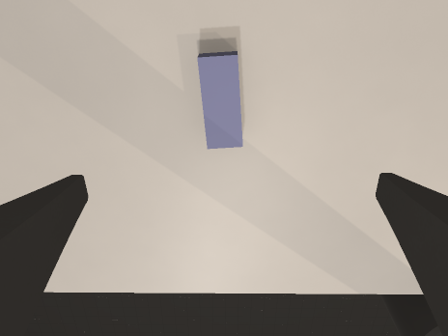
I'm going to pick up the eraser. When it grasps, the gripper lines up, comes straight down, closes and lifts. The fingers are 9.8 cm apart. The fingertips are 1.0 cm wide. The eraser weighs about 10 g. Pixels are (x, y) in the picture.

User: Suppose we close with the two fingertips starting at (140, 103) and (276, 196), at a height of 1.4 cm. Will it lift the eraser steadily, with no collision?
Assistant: No
